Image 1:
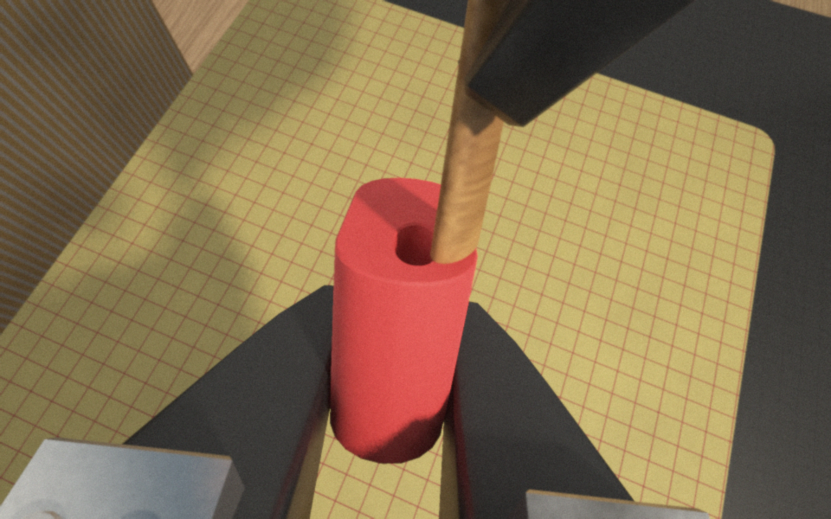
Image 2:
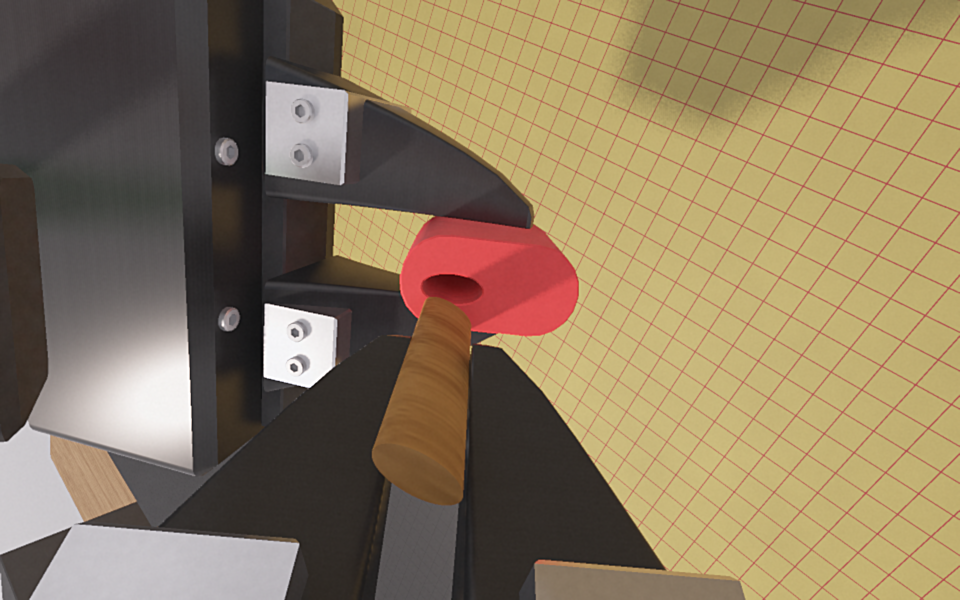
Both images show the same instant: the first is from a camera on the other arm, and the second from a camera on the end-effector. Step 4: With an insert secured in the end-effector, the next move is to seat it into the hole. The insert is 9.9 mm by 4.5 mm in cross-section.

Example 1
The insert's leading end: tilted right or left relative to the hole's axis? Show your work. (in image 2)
Leading end at [448, 314]
30 mm back along its center line: [434, 388]
If it were straight, that would be at [440, 389]
The difference has a component of 6.8 px left
At about 7.84 px/mm, that's 6.8 / 7.84 = 0.9 mm
Its back end leans asin(0.9 / 30) = 2° that way, so its leading end points right
=> Right
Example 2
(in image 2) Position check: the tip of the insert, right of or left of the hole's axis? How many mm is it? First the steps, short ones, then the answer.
Leading end at [448, 314], hole at [452, 289]
Gap along the axis ≈ 0.3 mm
Pushed straight in, it lands at [448, 314]
Its miss has a component of 2.1 px left
Scale that way ≈ 5.53 px/mm
Offset = 2.1 / 5.53 = 0.4 mm
=> 0.4 mm left
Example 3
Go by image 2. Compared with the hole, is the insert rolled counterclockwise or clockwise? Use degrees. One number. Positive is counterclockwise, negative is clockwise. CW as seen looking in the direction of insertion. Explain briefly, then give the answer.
Across its leading end, its midline runs from [425, 300] to [469, 329]
Matched to the hole, that would run from [421, 311] to [474, 317]
So it's rolled about 28° clockwise
=> -28
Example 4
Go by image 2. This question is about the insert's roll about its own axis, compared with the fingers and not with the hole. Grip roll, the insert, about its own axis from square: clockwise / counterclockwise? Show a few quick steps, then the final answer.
Across its leading end, its midline runs from [425, 300] to [469, 329]
Square in the fingers, that would run from [421, 311] to [474, 317]
So it's rolled about 28° clockwise
=> Clockwise
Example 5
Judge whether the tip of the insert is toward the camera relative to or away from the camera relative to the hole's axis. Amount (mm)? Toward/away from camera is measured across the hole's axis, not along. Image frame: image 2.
4.8 mm away
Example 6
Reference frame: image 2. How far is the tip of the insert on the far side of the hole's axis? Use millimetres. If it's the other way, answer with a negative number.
4.8
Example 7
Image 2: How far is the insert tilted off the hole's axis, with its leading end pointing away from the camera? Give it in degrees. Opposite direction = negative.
0
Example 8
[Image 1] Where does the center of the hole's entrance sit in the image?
[416, 242]
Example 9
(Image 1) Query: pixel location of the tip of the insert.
[455, 245]
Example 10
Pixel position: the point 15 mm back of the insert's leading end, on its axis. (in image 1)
[477, 122]
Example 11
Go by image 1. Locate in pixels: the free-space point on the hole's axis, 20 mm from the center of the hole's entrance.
[439, 68]
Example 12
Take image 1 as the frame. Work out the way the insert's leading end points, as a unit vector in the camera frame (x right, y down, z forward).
[-0.11, 0.85, 0.52]
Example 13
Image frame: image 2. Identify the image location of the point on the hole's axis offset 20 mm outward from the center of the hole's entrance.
[449, 327]
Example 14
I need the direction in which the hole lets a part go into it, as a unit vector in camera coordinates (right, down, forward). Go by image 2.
[-0.02, -0.29, 0.96]
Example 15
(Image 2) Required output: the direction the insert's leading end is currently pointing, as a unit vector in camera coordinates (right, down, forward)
[0.01, -0.29, 0.96]
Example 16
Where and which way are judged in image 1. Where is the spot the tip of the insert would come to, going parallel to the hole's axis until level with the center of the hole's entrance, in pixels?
[455, 247]
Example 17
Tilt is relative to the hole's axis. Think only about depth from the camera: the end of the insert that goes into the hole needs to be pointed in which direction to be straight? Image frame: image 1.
Toward the camera
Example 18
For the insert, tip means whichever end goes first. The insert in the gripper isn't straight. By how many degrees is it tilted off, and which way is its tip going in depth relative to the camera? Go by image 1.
2°, tip away from the camera
